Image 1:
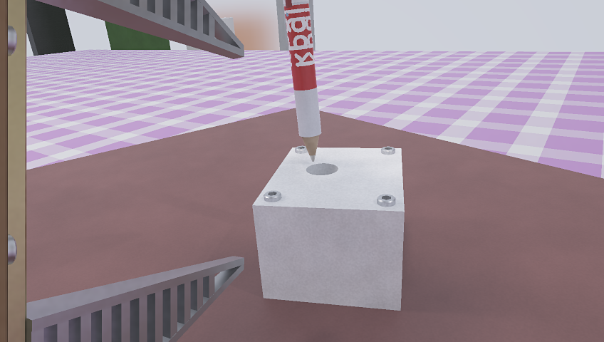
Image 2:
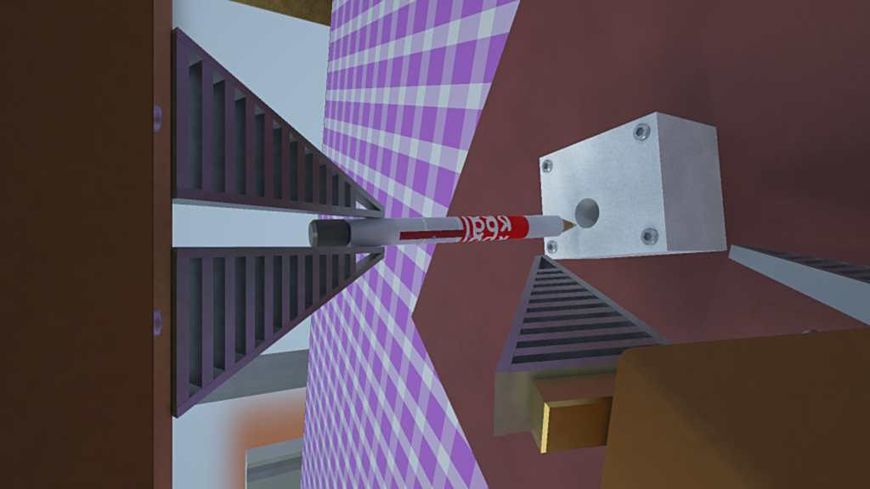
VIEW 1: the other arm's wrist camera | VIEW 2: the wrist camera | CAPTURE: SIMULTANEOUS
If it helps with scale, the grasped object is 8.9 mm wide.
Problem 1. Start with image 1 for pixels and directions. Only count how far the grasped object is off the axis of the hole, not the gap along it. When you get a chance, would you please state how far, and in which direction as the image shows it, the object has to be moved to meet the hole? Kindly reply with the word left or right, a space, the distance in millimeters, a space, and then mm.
right 3.4 mm
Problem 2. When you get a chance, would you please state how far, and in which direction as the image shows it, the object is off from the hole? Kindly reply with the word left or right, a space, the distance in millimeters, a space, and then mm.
left 3.4 mm
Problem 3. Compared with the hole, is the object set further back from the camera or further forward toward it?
Further back
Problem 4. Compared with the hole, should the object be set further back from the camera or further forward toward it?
Further forward
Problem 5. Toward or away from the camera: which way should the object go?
Toward the camera
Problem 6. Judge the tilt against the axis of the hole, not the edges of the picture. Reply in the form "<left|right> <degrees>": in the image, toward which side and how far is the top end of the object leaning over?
left 3
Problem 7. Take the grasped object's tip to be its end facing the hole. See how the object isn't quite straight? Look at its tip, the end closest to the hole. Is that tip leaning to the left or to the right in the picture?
Right
